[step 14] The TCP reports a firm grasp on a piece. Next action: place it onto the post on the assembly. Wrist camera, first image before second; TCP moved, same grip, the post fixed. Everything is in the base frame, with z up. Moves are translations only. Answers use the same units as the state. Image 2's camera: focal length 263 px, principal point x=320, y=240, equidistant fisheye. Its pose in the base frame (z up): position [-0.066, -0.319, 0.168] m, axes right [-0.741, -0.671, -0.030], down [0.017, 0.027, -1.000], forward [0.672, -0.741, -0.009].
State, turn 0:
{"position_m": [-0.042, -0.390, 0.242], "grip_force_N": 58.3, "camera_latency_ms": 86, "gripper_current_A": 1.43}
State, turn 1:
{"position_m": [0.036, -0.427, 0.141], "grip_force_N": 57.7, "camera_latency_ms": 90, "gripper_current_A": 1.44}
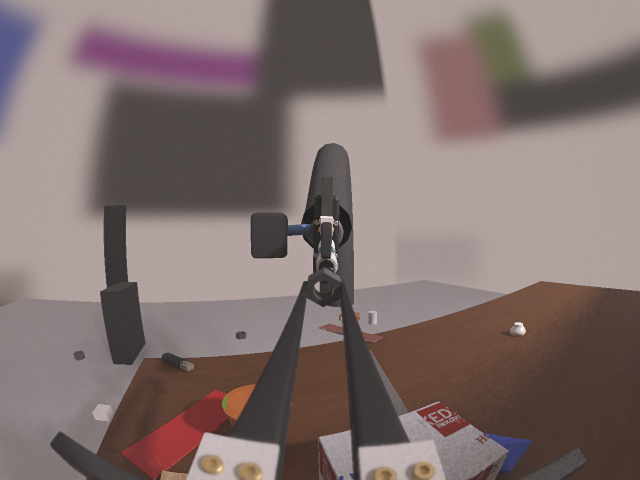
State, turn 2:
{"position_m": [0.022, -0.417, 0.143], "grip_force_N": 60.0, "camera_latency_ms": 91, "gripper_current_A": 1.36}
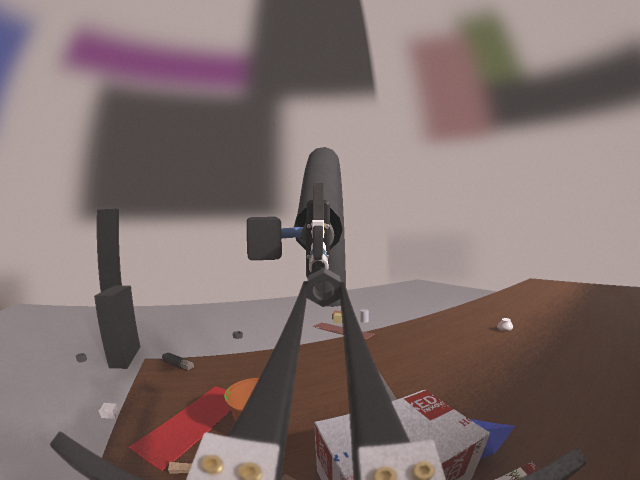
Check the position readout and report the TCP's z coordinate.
0.143 m
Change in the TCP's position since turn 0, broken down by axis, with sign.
[0.064, -0.027, -0.099]
